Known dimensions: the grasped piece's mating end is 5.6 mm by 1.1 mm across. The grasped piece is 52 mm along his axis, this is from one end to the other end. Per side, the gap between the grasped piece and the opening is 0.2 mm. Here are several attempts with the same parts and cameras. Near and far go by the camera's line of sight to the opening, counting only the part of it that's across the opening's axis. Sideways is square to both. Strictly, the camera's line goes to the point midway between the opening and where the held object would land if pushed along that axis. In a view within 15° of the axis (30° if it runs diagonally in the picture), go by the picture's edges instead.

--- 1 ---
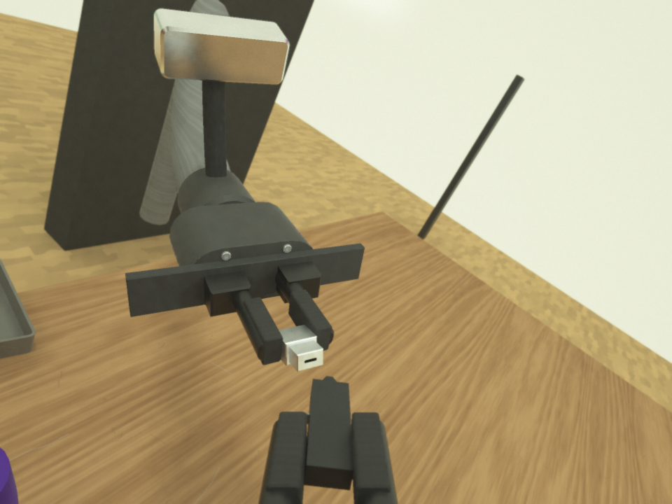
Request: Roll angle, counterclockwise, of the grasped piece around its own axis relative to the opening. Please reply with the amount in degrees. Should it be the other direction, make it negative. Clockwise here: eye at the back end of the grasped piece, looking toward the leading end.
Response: -8

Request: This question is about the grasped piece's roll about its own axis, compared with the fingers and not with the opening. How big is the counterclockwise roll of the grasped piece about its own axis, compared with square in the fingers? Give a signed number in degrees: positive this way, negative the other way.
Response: -8
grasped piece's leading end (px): [329, 376]
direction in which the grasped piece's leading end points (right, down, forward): [0.00, -0.30, 0.95]

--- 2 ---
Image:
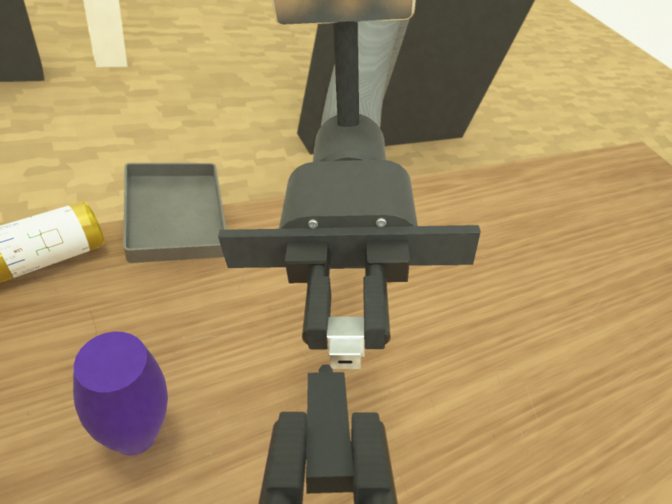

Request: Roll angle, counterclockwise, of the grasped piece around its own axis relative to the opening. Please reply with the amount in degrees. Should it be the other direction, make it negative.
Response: -3

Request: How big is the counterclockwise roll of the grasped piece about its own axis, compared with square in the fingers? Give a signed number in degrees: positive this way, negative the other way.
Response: 0
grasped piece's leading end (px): [325, 365]
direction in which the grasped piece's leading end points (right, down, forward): [-0.04, -0.45, 0.89]

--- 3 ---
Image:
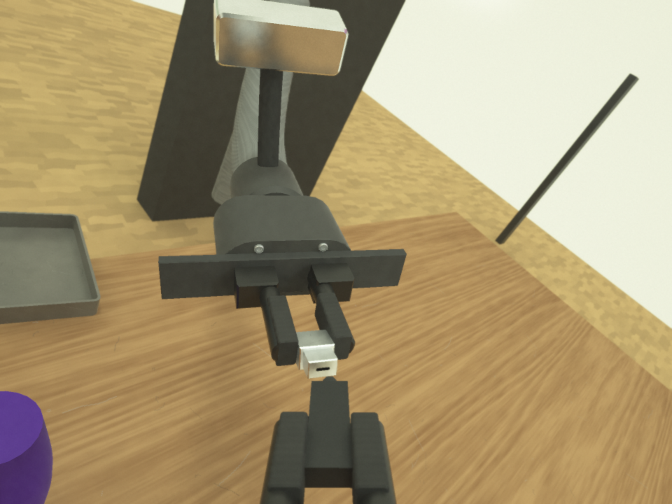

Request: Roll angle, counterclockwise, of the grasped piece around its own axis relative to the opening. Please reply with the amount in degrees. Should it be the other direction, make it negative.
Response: +3

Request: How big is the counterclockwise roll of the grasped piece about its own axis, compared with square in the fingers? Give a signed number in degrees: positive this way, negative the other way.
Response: 0
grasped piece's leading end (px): [329, 376]
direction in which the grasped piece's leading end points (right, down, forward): [0.00, -0.30, 0.95]

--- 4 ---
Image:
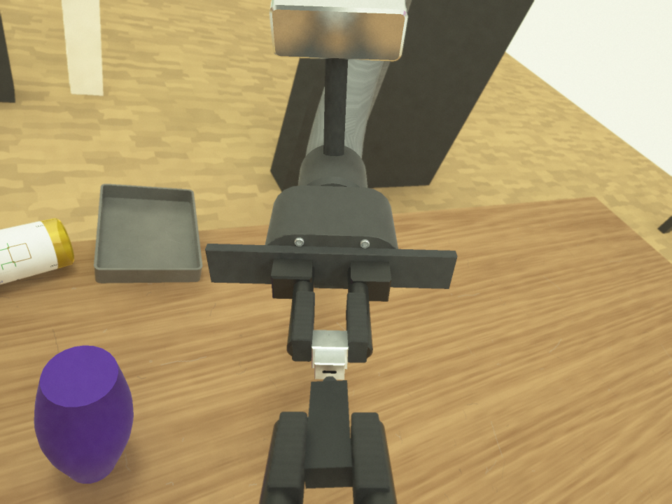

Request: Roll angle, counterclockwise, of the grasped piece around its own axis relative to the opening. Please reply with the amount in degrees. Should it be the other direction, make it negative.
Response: +4

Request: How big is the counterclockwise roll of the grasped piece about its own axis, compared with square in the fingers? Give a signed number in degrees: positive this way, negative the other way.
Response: +3
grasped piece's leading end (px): [329, 376]
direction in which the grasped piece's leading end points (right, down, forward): [0.00, -0.30, 0.95]

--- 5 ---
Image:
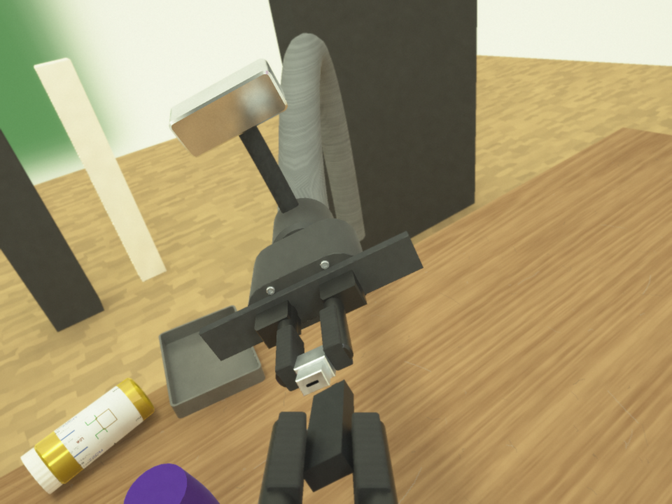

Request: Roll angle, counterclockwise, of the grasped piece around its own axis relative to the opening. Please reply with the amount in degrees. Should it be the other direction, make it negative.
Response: +5

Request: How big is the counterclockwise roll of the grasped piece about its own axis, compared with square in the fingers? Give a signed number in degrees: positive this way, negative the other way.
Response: +32
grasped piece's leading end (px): [334, 384]
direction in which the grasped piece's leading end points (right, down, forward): [0.04, -0.21, 0.98]

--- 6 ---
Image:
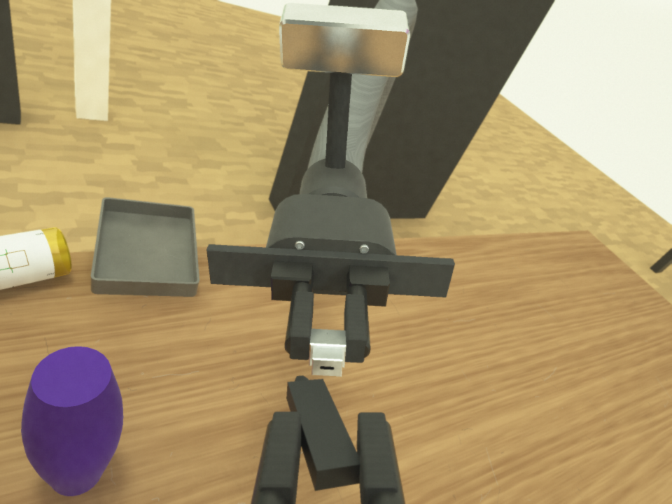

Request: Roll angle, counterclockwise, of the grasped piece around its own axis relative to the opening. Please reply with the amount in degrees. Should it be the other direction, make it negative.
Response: -2

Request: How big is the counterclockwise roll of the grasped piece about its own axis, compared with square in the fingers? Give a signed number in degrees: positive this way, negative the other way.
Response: -5
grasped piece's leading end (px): [300, 376]
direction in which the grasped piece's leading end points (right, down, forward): [-0.28, -0.32, 0.90]

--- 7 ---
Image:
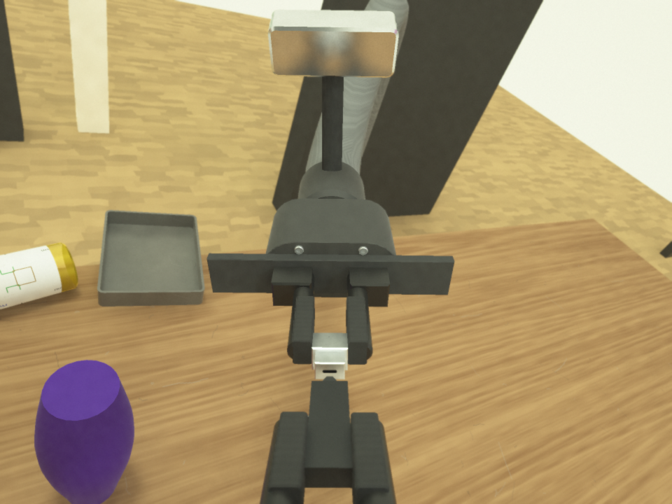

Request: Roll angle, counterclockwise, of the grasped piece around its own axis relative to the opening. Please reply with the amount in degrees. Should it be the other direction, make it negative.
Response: 0

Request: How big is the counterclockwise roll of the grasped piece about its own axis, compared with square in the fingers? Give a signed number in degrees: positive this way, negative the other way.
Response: 0
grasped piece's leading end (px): [329, 376]
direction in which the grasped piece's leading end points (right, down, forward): [0.00, -0.30, 0.95]

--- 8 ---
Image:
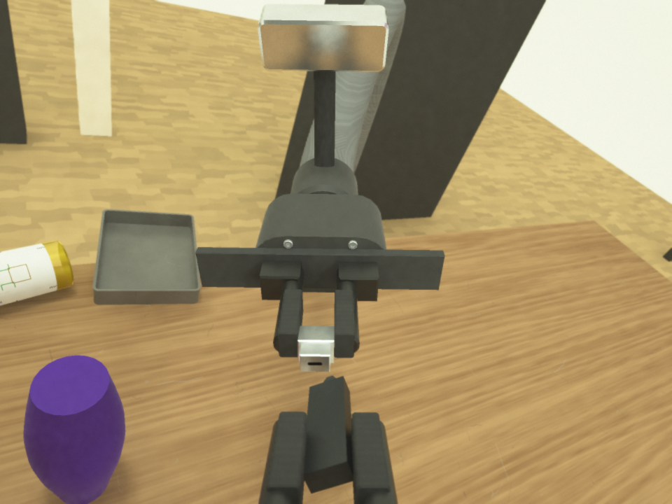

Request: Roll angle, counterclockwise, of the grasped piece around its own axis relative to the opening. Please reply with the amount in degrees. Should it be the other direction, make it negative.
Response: +21

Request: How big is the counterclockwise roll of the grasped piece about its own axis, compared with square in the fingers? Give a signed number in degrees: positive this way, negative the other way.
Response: +21
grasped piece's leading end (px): [329, 376]
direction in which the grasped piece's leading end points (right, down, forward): [0.00, -0.30, 0.95]
